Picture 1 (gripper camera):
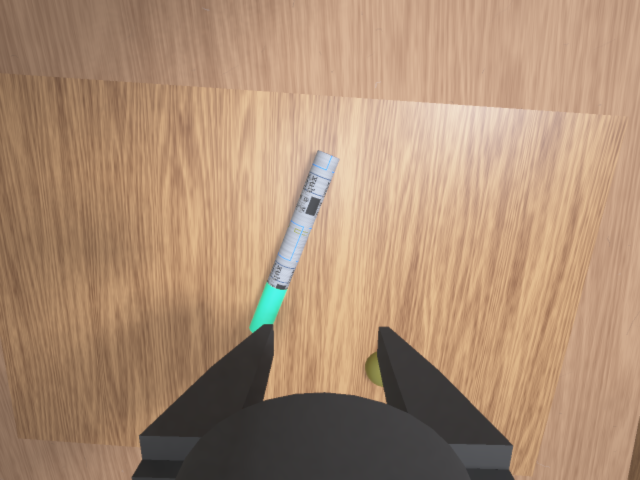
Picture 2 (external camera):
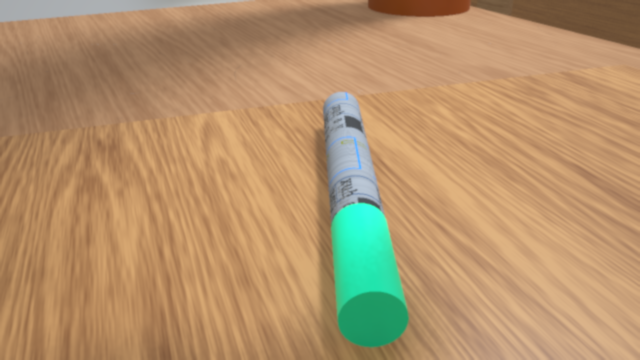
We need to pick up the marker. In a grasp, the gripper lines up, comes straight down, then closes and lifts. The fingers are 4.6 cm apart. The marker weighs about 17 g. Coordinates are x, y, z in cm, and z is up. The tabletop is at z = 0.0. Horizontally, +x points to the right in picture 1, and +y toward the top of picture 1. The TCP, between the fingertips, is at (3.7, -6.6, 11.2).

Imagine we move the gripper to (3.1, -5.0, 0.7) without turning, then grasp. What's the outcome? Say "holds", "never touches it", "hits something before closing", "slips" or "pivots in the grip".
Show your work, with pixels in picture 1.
Open fingertips: (286, 241) and (351, 242)
Their height above the table: 0.7 cm
Way in: a finger hits the marker at (285, 253).
Answer: hits something before closing

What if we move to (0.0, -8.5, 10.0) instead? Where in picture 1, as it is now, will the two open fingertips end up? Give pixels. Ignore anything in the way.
(203, 359) and (297, 362)

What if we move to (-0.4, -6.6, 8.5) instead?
(203, 310) and (291, 312)
